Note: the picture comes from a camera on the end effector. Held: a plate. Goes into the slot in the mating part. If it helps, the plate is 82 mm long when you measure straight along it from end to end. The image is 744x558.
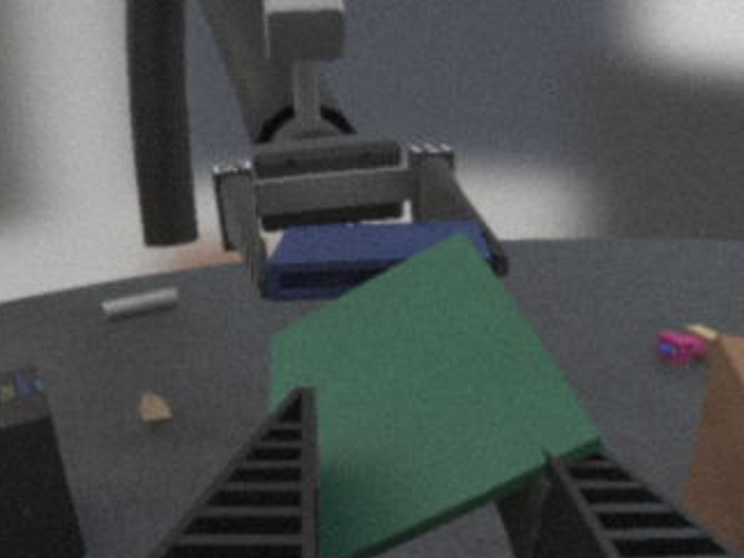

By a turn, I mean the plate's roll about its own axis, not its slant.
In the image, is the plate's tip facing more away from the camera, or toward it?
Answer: away

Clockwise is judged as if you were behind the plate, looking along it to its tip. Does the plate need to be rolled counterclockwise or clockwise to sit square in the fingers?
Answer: clockwise

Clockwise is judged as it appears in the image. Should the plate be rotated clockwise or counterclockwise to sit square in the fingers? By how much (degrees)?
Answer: 32° clockwise

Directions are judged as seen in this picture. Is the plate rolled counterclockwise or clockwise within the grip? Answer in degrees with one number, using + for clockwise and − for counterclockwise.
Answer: -32

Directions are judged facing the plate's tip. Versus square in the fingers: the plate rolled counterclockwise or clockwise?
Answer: clockwise
